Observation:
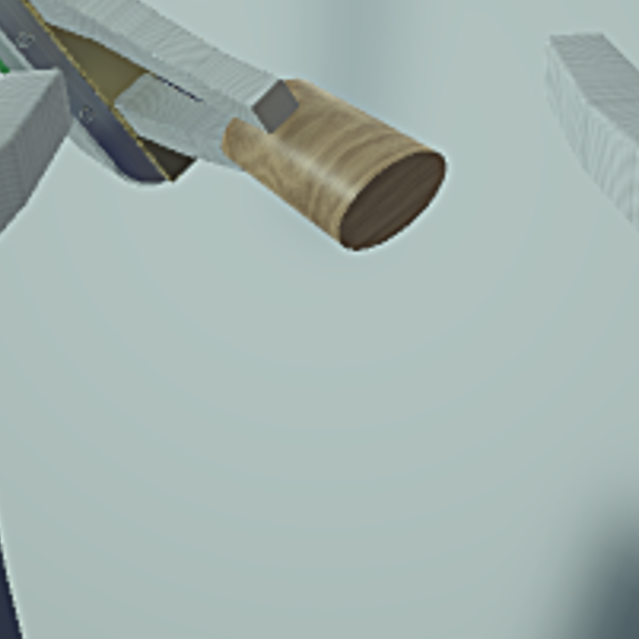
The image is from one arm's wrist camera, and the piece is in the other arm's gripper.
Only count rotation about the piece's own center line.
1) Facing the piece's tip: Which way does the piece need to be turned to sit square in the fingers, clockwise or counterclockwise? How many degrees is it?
4.8° counterclockwise
